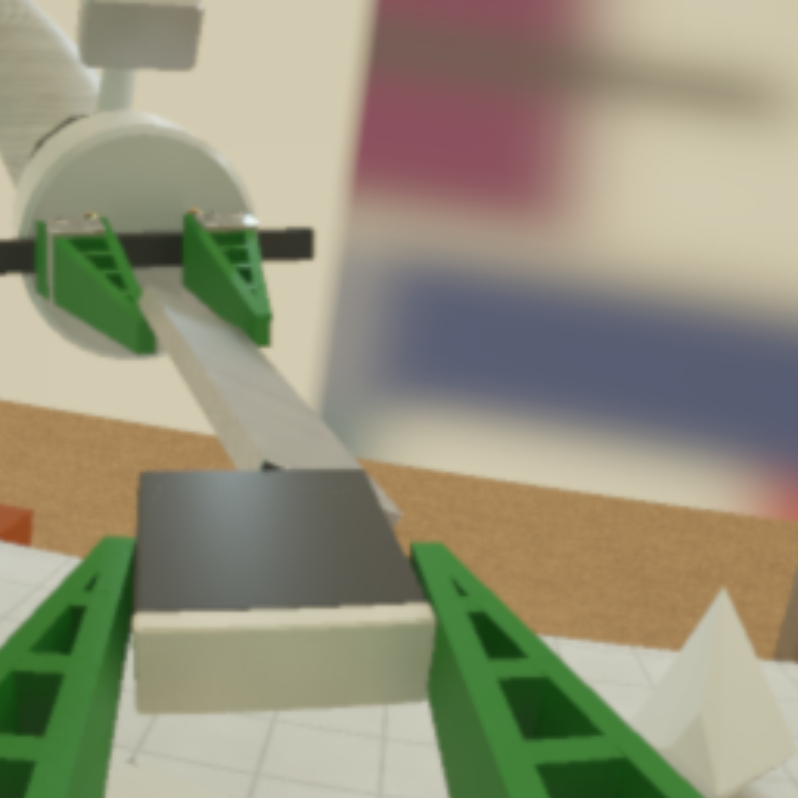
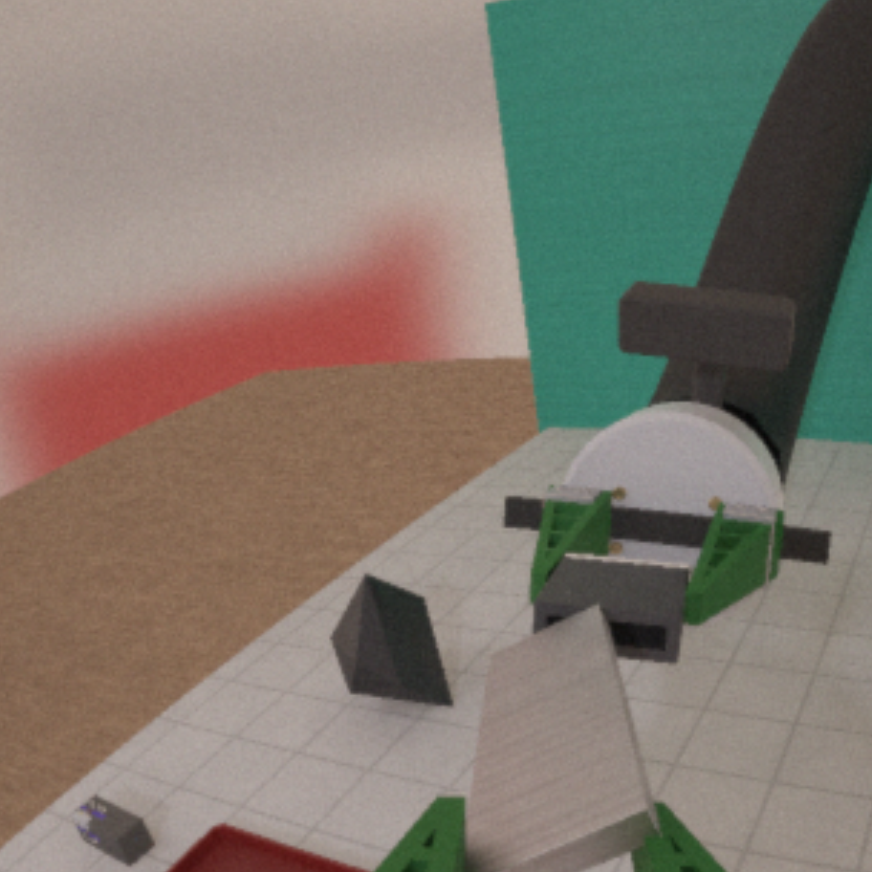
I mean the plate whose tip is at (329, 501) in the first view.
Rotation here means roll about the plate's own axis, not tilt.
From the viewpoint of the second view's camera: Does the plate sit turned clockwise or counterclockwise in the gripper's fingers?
Counterclockwise

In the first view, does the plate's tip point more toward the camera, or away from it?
Toward
